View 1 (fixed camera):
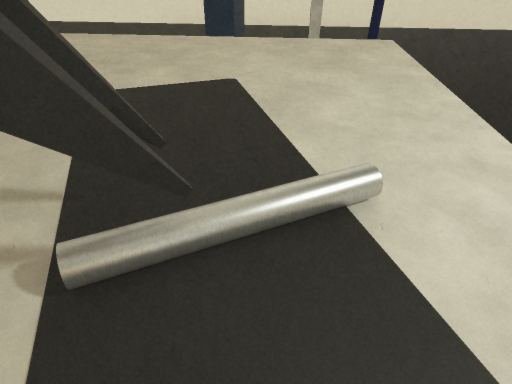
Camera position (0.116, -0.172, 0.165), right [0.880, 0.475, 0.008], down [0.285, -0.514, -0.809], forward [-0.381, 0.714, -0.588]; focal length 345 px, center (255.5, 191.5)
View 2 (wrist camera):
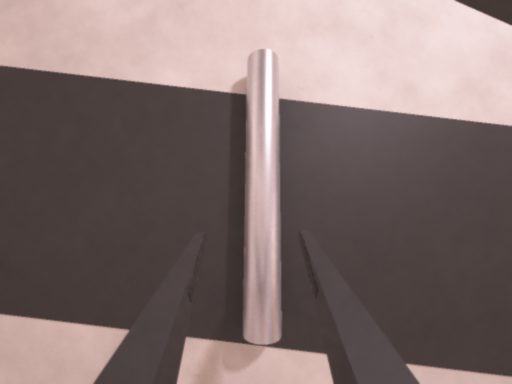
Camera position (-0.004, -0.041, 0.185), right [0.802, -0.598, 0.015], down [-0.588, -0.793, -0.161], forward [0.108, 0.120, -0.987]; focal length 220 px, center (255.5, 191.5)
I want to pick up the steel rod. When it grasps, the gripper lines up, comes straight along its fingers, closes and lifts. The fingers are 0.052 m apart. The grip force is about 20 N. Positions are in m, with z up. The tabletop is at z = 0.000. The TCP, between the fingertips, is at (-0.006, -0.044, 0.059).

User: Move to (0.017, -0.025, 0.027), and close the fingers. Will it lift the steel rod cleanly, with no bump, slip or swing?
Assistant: No

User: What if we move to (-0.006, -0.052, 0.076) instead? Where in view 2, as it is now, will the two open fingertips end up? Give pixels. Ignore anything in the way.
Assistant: (207, 249) and (315, 246)

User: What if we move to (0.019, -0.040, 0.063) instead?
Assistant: (236, 201) and (329, 200)

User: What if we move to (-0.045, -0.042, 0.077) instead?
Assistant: (126, 284) and (238, 282)

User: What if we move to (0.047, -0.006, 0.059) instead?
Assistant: (242, 130) and (327, 129)

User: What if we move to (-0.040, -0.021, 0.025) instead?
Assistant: (157, 235) and (230, 234)

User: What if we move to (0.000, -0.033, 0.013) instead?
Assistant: (216, 217) and (283, 216)

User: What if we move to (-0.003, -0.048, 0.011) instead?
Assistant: (224, 235) and (291, 233)

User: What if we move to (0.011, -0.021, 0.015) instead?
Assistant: (218, 195) and (285, 194)
